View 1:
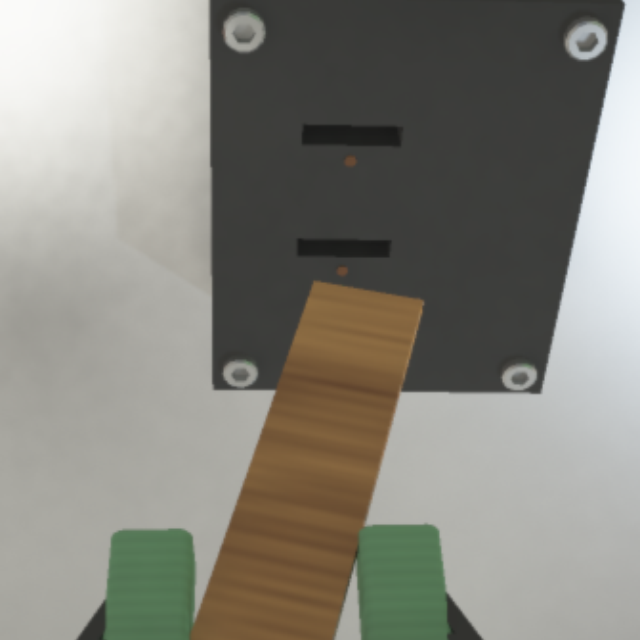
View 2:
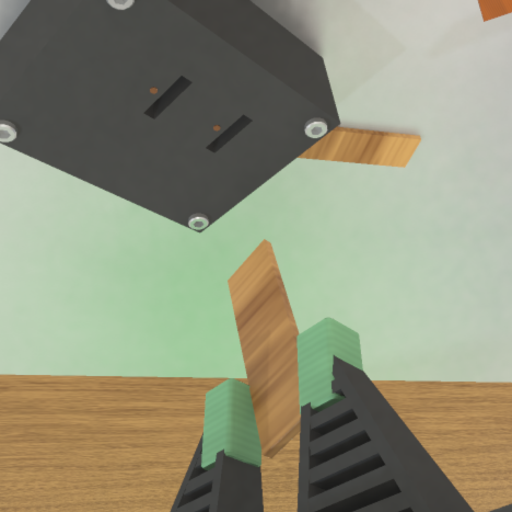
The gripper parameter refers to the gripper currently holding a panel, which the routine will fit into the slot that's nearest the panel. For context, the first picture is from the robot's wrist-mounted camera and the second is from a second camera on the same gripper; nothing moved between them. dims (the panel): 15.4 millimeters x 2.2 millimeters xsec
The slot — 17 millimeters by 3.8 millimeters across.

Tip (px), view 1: (368,294)
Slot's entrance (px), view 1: (352,135)
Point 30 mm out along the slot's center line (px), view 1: (364,231)
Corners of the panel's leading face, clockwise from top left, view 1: (314,279), (423,299), (422,310), (314,290)
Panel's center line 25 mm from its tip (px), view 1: (324,436)
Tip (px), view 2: (248,261)
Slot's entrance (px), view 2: (228,134)
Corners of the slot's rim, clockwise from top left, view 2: (205,147), (243,114), (252,120), (214,153)
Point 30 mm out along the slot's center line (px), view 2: (239,213)
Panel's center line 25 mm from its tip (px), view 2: (264,323)
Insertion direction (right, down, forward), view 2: [-0.15, -0.82, 0.56]
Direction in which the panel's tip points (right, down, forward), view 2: [-0.19, -0.57, 0.80]
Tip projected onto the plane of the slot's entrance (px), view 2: (230,133)
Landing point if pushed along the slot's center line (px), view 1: (348,135)
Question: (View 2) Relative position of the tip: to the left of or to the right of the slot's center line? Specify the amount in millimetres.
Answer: Right, 0.6 mm
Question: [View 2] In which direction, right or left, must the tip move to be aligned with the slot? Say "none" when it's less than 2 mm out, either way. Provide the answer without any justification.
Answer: none
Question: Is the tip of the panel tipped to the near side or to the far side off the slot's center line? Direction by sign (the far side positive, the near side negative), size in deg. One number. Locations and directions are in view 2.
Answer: 19.9
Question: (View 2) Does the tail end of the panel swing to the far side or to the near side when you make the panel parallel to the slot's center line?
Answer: Far side
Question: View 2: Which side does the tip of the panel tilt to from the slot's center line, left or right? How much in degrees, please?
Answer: Left, 3.6 degrees
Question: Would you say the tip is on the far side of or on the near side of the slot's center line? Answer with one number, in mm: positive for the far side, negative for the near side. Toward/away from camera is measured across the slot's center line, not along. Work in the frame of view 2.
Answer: -0.4
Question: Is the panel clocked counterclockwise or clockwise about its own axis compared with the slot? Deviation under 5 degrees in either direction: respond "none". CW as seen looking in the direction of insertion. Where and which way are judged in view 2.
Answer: none
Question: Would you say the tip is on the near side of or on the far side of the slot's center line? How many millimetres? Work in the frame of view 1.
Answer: Near side, 0.2 mm
